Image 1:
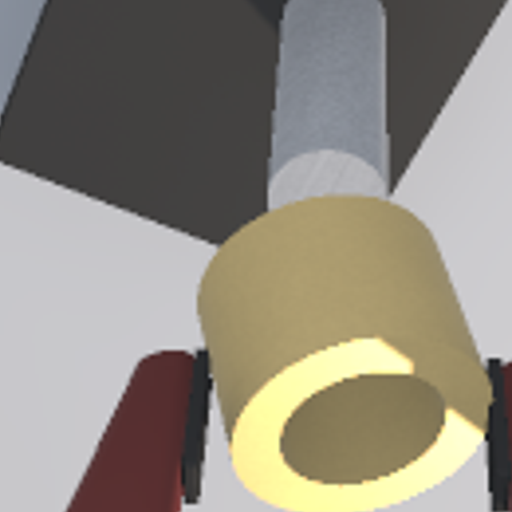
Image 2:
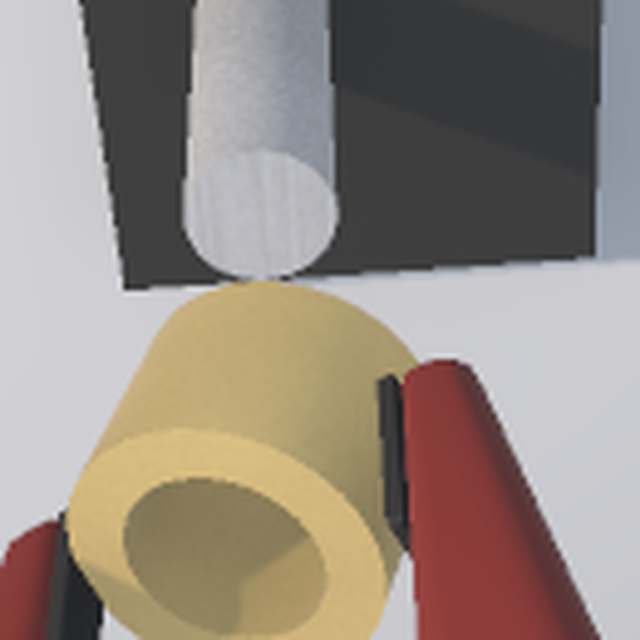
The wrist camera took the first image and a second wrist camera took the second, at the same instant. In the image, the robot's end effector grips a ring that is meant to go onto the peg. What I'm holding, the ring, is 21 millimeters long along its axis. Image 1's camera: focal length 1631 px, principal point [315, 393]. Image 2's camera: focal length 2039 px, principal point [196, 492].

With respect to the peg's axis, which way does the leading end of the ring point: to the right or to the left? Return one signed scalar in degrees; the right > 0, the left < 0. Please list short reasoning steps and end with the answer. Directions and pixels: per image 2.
Leading end at [291, 406]
20 mm back along its center line: [228, 551]
If it were straight, that would be at [293, 557]
The difference has a component of 65.0 px to the left
At about 11.95 px/mm, that's 65.0 / 11.95 = 5.4 mm
Its tail end leans asin(5.4 / 20) = 16° that way, so its leading end points to the right
Final answer: 16
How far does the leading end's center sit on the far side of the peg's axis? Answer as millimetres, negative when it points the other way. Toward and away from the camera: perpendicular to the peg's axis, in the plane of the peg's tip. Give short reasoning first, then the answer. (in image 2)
Image 2: leading end at [291, 406], peg at [260, 216]
Image 1: leading end at [319, 287], peg at [327, 201]
Let g be the gap along the axis, d the offset away from image 2's camera, and s the offset to the right in image 2
s ≈ 2.9 mm
In image 2 it looks 17.1 mm out along the axis: 0.55 g + 0.83 d - 0.01 s = 17.1
In image 1 it looks 9.6 mm out along the axis: 0.57 g - 0.73 d - 0.38 s = 9.6
Solving: g = 24.5 mm, d = 4.4 mm
Final answer: 4.4
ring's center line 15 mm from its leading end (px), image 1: [349, 386]
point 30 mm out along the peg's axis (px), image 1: [321, 355]
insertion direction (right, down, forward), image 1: [0.03, -0.66, 0.75]
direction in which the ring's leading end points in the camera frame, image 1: [-0.21, -0.74, 0.64]
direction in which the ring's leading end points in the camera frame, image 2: [0.30, -0.63, 0.71]
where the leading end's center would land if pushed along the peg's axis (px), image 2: [289, 253]
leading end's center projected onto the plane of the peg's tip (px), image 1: [324, 166]
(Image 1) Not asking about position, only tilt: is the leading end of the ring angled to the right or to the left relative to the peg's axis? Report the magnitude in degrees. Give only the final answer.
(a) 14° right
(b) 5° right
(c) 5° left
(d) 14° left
d
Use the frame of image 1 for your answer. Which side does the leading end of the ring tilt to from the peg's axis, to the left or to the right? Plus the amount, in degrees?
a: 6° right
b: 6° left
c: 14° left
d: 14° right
c
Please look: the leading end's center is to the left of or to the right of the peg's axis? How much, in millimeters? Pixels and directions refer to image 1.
0.5 mm left
